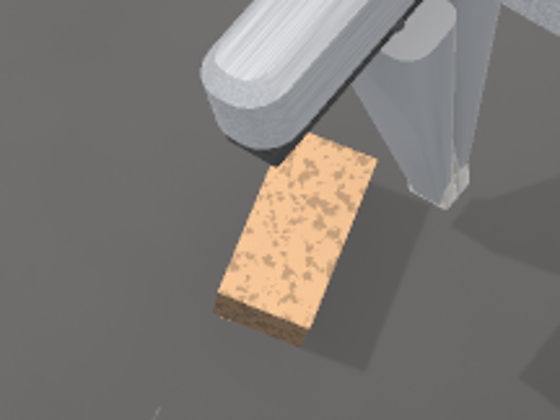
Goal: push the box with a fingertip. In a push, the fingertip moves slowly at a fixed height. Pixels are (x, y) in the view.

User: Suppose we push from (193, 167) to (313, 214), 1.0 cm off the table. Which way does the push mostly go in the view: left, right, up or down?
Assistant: right

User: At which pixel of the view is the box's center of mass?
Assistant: (294, 237)

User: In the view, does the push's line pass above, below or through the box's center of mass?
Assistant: Above it

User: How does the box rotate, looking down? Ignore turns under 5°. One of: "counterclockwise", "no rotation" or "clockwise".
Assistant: clockwise
